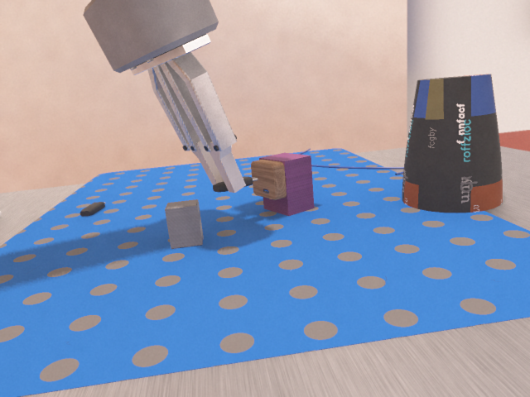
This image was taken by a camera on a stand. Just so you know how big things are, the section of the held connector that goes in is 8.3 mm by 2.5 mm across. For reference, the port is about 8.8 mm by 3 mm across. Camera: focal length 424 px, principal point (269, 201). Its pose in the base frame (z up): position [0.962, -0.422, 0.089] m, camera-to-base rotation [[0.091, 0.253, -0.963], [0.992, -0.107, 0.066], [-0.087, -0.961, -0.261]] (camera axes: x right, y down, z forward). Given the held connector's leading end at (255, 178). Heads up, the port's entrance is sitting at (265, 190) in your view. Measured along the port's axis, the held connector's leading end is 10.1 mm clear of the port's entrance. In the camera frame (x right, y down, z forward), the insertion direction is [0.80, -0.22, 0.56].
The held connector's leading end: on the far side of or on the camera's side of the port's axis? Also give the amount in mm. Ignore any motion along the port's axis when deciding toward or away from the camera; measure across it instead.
3.9 mm to the camera's side
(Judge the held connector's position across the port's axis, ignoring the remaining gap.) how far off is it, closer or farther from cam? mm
closer, 3.9 mm
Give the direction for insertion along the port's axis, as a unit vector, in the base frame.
[-0.52, 0.85, 0.00]
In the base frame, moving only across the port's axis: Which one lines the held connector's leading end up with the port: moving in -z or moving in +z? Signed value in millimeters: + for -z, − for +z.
13.0
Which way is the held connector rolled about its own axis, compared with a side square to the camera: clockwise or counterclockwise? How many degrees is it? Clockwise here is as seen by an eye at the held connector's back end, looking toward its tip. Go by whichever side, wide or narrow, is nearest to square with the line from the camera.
Can't tell exactly from this view: somewhere between 17 deg clockwise and 27 deg counterclockwise. A closer look or another angle would help.
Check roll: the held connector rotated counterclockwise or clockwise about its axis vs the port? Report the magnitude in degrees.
Unclear from this view: probably between 32 deg clockwise and 13 deg counterclockwise. A closer look or another angle would help.
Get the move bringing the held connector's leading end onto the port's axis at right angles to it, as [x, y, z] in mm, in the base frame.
[-0.4, -0.2, -13.0]
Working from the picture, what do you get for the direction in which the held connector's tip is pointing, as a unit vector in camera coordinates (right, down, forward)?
[0.79, -0.23, 0.56]
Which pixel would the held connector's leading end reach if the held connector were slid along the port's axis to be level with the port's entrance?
(264, 176)
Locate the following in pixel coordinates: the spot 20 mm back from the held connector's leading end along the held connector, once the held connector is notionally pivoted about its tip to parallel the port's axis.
(235, 183)
